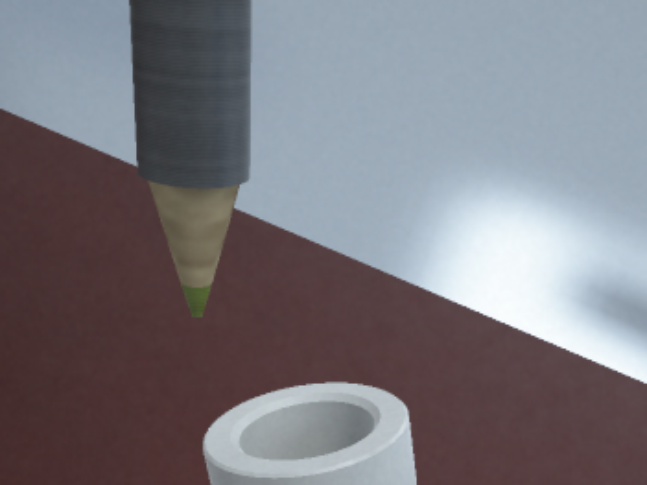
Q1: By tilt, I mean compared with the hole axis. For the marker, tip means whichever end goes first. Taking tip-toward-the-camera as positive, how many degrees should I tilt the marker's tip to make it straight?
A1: 4 degrees
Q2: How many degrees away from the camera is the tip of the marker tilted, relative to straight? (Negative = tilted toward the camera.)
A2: 4°
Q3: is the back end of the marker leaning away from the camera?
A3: no
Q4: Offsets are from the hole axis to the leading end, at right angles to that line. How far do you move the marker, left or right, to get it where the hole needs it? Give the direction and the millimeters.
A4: 13 mm right
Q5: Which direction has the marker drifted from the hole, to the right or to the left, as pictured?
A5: It has drifted to the left.
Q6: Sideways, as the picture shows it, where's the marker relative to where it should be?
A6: Too far left
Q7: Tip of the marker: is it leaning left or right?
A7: Left.
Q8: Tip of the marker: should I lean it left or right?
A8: Right.
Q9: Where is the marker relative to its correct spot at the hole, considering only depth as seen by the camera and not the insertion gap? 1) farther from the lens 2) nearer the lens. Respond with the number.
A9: 1
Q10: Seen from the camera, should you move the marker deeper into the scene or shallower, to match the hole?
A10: Shallower
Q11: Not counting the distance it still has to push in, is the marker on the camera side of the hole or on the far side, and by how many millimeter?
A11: On the far side, 44 mm.
